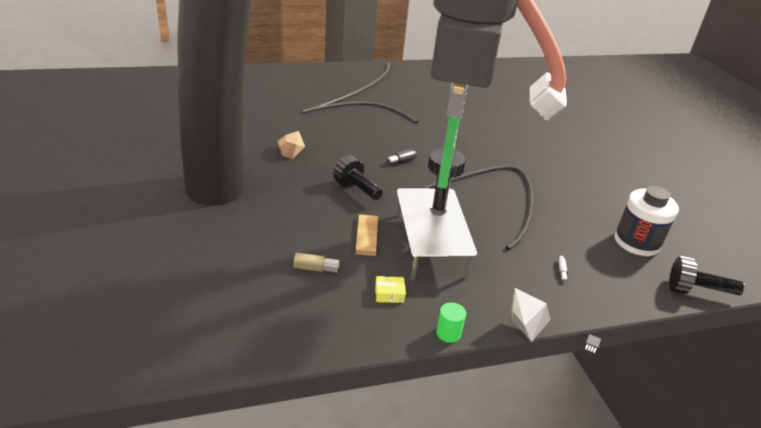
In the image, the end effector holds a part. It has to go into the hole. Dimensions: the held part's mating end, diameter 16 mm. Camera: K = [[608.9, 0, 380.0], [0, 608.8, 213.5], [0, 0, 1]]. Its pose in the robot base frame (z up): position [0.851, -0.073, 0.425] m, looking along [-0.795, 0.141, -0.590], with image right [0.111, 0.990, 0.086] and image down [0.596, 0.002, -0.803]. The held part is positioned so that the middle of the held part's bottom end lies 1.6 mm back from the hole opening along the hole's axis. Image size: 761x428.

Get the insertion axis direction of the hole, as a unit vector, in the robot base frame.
[0.00, 0.00, -1.00]
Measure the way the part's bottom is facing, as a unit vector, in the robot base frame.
[0.00, 0.00, -1.00]
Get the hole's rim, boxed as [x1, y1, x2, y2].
[430, 206, 445, 215]
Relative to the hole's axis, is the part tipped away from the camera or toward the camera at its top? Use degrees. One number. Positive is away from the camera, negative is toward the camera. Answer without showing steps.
0.0
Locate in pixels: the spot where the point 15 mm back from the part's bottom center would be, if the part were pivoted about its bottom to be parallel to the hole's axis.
(440, 197)
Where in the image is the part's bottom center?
(438, 208)
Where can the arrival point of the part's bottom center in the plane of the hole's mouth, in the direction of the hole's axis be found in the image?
(438, 209)
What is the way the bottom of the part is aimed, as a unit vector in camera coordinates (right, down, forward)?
[-0.09, 0.80, 0.59]
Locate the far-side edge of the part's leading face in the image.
(439, 204)
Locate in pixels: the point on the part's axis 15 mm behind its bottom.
(440, 197)
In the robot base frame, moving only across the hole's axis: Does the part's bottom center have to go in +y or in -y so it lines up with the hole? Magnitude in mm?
1 mm -y
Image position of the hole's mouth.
(438, 210)
